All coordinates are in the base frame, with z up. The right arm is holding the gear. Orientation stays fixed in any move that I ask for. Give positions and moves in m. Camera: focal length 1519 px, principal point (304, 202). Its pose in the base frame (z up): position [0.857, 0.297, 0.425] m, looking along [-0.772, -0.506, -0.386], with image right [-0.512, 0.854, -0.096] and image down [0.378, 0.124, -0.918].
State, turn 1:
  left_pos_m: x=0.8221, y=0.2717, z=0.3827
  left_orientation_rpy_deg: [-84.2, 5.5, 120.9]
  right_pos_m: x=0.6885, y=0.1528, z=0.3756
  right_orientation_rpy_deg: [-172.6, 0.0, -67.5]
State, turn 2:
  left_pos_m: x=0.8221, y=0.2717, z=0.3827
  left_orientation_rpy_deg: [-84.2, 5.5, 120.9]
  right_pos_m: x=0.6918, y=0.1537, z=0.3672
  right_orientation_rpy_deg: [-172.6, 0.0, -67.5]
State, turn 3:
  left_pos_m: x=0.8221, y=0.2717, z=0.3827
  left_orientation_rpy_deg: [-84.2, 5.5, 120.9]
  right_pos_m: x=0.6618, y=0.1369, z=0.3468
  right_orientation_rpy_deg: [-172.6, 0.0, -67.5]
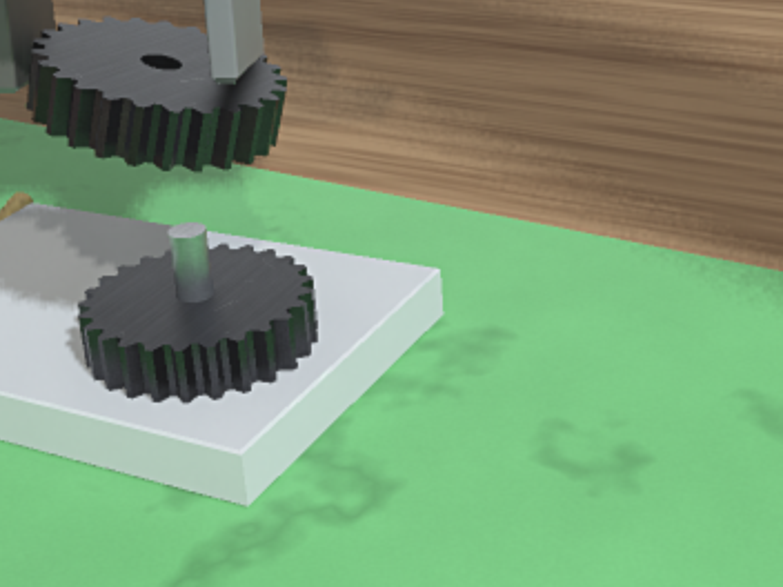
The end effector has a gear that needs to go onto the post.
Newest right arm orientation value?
[-172.6, 0.0, -67.5]

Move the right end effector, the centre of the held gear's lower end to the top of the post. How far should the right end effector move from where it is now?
x=-0.0043, y=0.0005, z=-0.0232
